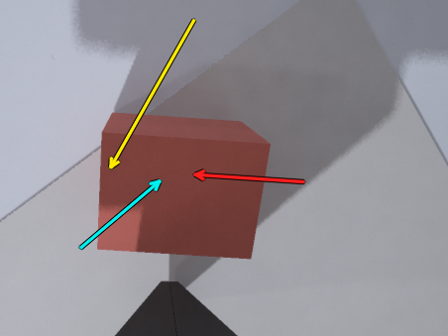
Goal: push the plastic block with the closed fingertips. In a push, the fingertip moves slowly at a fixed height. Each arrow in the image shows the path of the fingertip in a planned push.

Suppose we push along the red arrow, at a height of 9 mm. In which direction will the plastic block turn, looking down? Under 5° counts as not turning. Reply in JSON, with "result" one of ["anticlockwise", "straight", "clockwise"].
{"result": "straight"}
